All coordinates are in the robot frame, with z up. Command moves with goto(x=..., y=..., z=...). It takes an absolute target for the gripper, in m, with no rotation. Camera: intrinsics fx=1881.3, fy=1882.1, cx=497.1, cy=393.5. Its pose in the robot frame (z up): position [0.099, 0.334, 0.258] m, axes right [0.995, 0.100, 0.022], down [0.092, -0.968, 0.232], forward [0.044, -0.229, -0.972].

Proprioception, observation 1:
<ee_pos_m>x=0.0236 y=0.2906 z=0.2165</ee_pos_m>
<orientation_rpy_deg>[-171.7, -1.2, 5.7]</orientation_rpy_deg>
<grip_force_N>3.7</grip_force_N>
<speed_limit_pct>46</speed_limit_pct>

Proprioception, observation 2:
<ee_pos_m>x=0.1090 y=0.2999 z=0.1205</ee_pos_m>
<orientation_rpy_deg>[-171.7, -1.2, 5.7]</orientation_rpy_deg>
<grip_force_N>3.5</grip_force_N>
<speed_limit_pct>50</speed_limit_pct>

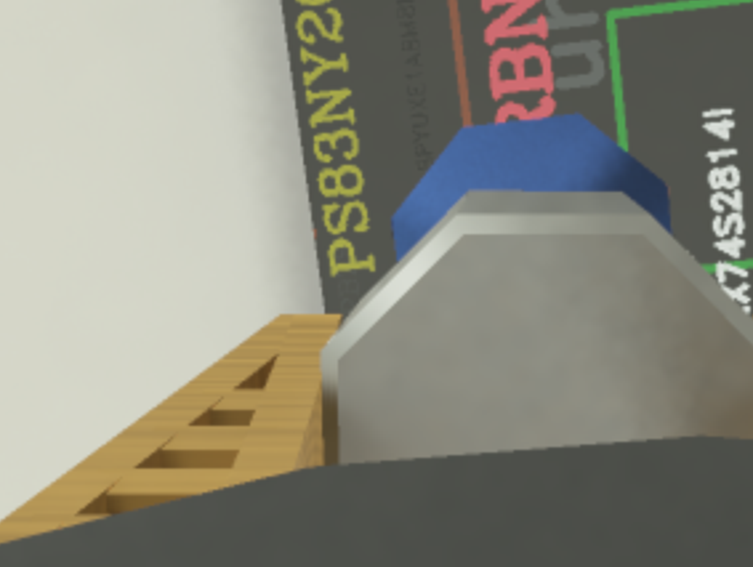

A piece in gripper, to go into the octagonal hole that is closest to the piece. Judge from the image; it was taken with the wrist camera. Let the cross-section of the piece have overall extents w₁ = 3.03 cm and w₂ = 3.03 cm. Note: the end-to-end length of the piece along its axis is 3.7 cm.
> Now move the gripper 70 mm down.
goto(x=0.1090, y=0.2999, z=0.0505)
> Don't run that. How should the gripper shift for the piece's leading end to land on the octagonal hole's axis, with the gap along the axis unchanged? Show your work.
Now at x=0.1090 y=0.2999 z=0.1205
Move by x=0.0028 y=-0.0026 z=0.0000
x: 0.1090 + 0.0028 = 0.1118
y: 0.2999 - 0.0026 = 0.2973
z: 0.1205 + 0.0000 = 0.1205
So: goto(x=0.1118, y=0.2973, z=0.1205)
